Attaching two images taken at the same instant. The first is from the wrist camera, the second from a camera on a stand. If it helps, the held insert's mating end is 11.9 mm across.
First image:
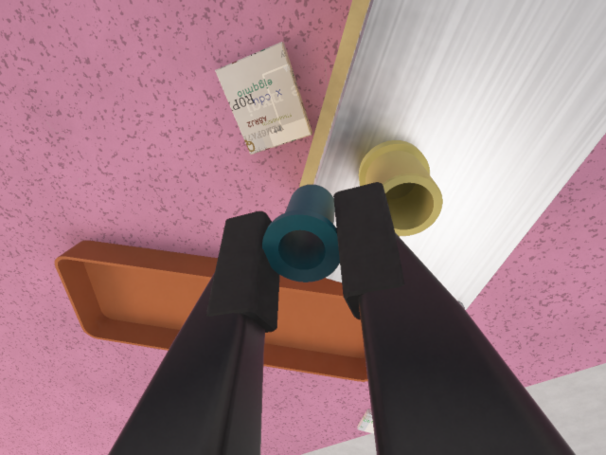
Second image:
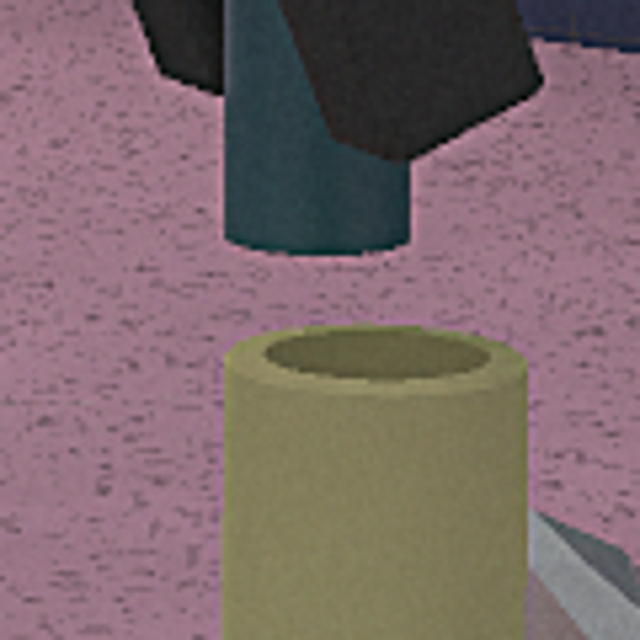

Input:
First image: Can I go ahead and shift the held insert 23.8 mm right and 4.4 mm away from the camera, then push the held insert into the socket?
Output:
Yes. It's already straight, so go ahead.
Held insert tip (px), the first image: (312, 205)
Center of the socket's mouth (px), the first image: (406, 207)
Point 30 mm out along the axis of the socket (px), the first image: (438, 282)
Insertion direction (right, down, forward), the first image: [0.12, -0.49, 0.86]
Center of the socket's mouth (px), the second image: (376, 354)
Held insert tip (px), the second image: (317, 237)
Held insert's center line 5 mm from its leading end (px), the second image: (317, 160)
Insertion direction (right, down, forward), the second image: [0.00, 1.00, 0.05]
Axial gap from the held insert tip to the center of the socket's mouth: 2.2 mm
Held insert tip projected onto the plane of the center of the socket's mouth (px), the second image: (317, 272)
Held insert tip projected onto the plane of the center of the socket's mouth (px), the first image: (312, 202)
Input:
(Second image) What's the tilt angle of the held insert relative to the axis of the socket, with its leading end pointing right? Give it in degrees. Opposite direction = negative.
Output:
0
